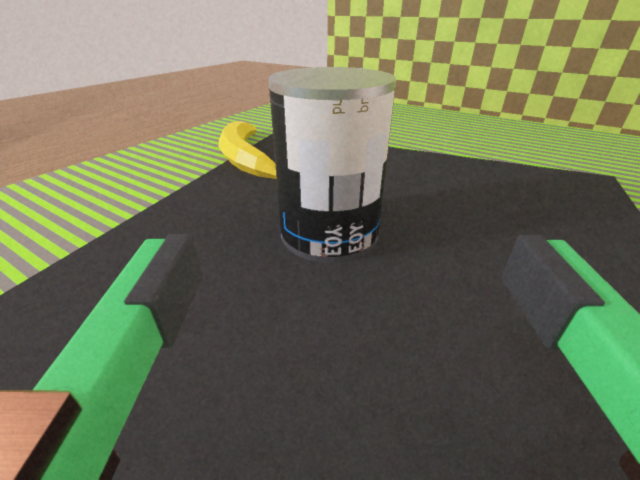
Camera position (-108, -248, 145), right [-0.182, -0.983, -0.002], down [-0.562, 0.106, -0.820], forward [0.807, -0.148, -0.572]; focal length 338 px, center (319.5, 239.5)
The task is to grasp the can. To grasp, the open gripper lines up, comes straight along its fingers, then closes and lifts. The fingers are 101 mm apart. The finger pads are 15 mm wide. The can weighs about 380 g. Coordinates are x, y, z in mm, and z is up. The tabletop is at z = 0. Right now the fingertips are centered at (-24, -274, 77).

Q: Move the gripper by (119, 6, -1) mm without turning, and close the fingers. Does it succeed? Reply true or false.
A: false
